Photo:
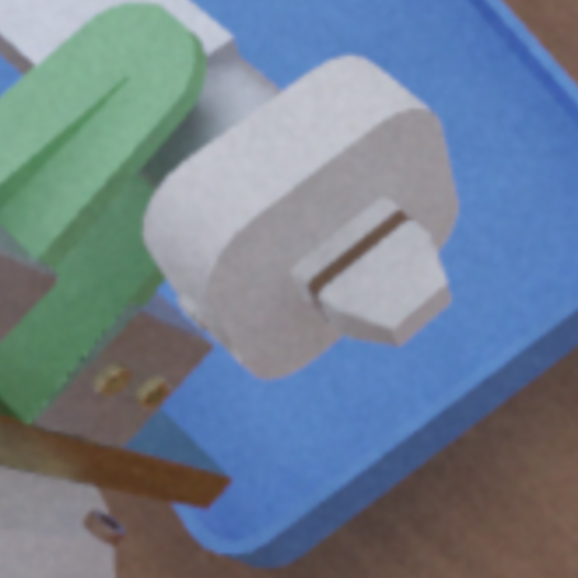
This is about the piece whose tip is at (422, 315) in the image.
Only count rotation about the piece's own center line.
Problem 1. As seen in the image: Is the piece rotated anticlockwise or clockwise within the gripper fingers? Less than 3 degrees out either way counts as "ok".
Clockwise
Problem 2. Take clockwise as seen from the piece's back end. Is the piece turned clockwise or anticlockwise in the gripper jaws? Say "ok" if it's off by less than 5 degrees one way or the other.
Anticlockwise
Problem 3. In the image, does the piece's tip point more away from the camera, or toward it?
Toward
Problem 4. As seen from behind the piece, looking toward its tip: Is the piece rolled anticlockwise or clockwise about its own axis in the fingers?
Anticlockwise
